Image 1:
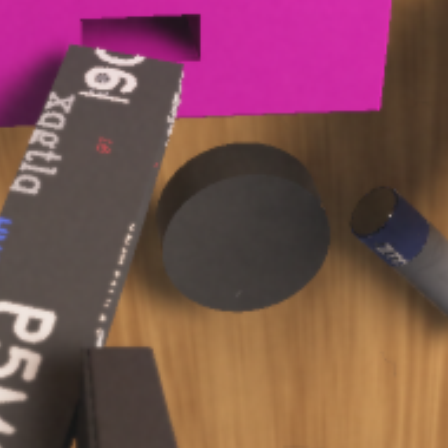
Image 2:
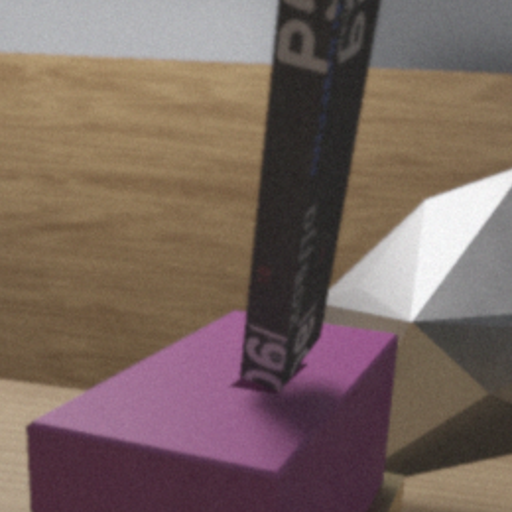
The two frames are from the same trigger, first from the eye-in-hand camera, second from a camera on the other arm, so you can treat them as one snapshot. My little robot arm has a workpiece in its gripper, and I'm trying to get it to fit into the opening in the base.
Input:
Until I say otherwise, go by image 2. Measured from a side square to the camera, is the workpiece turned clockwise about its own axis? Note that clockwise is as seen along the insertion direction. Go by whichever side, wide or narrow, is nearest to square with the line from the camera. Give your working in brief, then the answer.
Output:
Across its tip, its midline runs from (262, 349) to (301, 364)
Square to the camera, that would run from (260, 353) to (302, 359)
So it's rolled about 20° clockwise
Answer: Yes
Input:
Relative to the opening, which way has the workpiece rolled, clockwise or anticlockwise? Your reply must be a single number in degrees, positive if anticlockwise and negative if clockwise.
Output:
-3
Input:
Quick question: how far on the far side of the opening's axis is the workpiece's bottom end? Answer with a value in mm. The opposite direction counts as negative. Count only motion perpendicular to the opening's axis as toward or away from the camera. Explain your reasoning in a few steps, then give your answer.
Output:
Image 2: tip at (281, 356), opening at (270, 374)
Image 1: tip at (125, 71), opening at (141, 40)
Let g be the gap along the axis, d the offset away from image 2's camera, and s the offset to the right in image 2
s ≈ 1.6 mm
In image 2 it looks 3.0 mm out along the axis: 0.95 g + 0.32 d = 3.0
In image 1 it looks -3.2 mm across the axis (right is positive): 0.99 d + 0.14 s = -3.2
Solving: g = 4.3 mm, d = -3.5 mm
Answer: -3.5
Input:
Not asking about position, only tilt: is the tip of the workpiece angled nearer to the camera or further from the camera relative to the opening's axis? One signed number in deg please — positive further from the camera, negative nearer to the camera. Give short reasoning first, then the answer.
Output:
If it were straight, the workpiece would be seen about 73° from end-on
It's seen about 52° from end-on
Its rear end leans 73 - 52 = 21° nearer to the camera, so its tip points further from the camera
Answer: 21
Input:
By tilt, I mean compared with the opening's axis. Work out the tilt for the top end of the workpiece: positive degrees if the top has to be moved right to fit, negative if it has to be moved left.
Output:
-4°
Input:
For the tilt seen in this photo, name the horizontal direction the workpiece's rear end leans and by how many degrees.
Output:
Right, 4°
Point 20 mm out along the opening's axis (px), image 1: (157, 110)
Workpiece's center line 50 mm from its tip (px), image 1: (31, 334)
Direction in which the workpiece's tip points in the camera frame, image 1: [0.34, -0.75, 0.57]
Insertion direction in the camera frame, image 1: [0.05, -0.64, 0.77]
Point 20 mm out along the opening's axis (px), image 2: (277, 256)
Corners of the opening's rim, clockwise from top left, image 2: (228, 386), (267, 357), (308, 364), (274, 394)
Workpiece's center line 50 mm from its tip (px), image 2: (327, 38)
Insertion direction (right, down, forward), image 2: [-0.05, 0.95, 0.32]
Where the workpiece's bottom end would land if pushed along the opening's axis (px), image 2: (280, 382)
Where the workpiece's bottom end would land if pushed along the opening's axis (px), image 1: (123, 57)
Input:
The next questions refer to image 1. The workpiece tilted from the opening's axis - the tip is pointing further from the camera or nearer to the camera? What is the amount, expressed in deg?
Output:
Nearer, 7°
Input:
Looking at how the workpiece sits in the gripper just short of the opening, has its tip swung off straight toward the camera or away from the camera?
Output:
Its tip has swung 7° toward the camera.
